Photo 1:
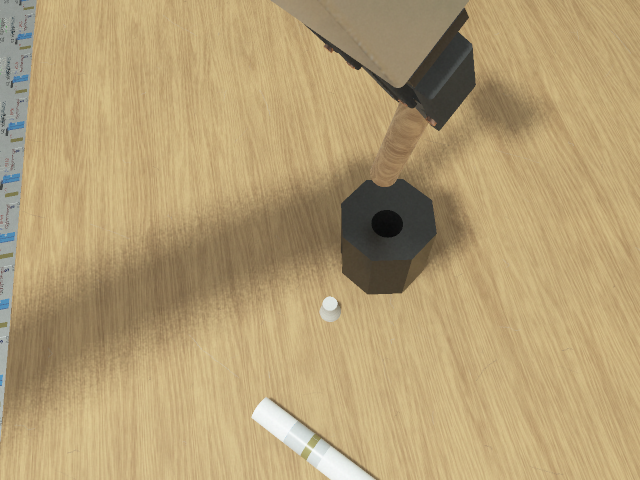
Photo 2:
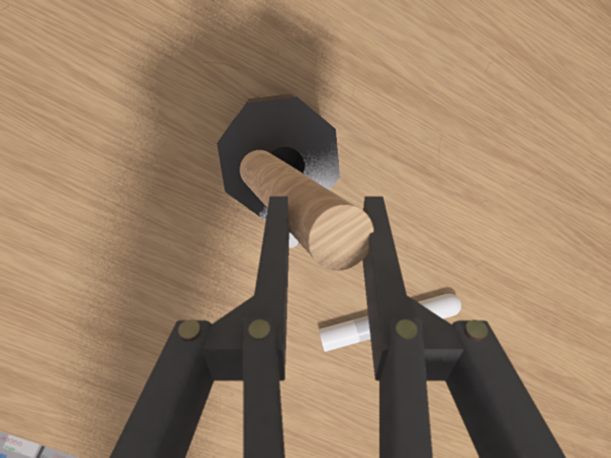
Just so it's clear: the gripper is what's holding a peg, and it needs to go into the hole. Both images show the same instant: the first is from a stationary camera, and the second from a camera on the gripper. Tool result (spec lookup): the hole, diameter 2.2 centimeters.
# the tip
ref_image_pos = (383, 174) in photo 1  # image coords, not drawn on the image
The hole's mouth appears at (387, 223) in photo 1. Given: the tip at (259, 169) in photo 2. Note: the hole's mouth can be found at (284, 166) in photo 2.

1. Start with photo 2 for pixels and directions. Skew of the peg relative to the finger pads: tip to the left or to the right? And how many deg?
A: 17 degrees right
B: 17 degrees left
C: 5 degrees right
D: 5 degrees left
B

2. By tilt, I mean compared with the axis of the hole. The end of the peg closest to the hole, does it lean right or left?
It leans left.

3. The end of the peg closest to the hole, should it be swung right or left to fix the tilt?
It should be swung right.

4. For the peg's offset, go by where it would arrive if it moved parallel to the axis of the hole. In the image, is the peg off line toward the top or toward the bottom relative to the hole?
Toward the top

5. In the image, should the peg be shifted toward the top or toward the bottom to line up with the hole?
Toward the bottom
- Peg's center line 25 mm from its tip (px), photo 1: (392, 156)
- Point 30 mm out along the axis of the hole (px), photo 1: (391, 201)
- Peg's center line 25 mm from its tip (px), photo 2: (271, 179)
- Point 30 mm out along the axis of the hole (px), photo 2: (288, 177)
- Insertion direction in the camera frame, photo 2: [-0.10, -0.30, 0.95]
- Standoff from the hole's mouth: 39.3 mm
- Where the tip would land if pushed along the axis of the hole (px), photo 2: (258, 156)
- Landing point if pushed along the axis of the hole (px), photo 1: (379, 205)

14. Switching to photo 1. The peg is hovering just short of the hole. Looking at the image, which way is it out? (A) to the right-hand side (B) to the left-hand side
B

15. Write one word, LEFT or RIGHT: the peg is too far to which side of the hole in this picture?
LEFT
